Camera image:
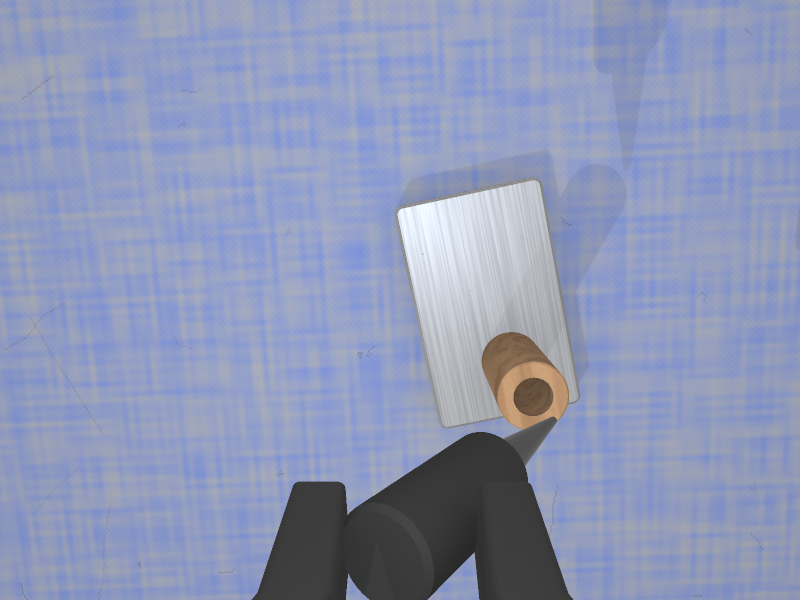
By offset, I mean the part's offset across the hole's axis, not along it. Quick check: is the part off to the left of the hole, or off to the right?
It's off to the right.

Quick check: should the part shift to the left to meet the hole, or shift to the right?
It should shift to the left.

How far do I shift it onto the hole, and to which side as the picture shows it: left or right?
3.1 mm to the left

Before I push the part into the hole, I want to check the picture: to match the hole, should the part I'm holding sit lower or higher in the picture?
higher

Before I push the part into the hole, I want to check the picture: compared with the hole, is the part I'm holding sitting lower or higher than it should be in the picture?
lower

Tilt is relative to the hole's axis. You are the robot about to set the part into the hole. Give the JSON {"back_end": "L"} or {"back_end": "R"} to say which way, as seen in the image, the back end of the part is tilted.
{"back_end": "L"}

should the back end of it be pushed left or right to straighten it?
right
